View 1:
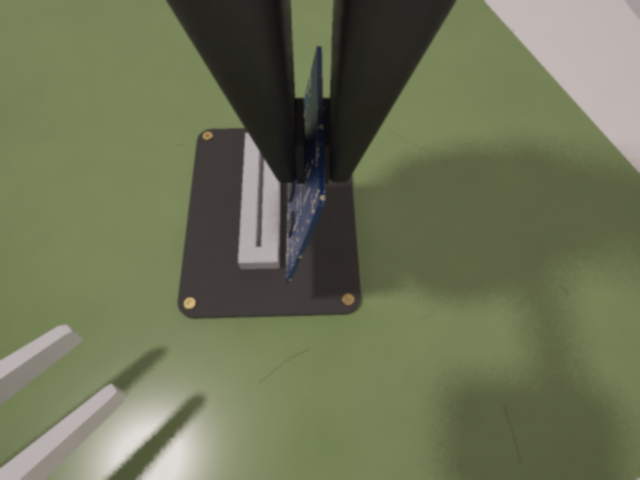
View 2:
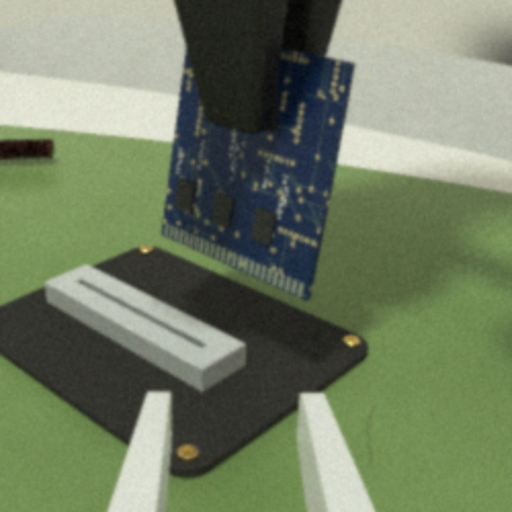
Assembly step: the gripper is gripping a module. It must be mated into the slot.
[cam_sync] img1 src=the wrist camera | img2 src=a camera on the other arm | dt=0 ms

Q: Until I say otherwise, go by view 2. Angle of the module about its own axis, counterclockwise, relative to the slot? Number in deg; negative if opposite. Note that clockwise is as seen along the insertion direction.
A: -1.1

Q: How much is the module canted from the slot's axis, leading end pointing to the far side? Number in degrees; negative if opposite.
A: -7.1

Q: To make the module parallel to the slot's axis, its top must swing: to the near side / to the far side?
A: Near side

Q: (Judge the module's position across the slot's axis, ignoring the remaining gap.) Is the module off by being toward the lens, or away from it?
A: Toward the lens, 6.8 mm.

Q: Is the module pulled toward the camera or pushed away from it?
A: pulled

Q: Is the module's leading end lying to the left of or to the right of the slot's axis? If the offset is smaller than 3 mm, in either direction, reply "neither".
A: Right

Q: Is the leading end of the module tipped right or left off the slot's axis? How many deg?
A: 8.7 degrees left

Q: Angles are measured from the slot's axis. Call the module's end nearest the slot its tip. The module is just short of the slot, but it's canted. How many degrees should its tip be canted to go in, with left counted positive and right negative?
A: -8.7°
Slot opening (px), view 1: [260, 191]
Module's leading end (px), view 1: [289, 218]
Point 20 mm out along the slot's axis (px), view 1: [254, 165]
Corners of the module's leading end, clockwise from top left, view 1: [288, 162], [292, 162], [290, 281], [285, 281]
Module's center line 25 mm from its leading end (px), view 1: [300, 182]
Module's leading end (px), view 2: [229, 265]
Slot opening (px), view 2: [136, 309]
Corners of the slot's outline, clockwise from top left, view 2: [76, 280], [82, 278], [207, 343], [201, 346]
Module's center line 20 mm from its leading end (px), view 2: [241, 191]
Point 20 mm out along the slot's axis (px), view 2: [132, 244]
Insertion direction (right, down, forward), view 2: [0.01, 0.86, 0.50]
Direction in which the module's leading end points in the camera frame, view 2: [-0.14, 0.91, 0.38]
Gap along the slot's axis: 16.7 mm
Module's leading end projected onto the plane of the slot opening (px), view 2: [229, 319]
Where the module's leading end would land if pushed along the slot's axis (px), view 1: [291, 237]

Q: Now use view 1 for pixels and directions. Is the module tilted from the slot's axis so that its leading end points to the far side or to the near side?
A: Far side
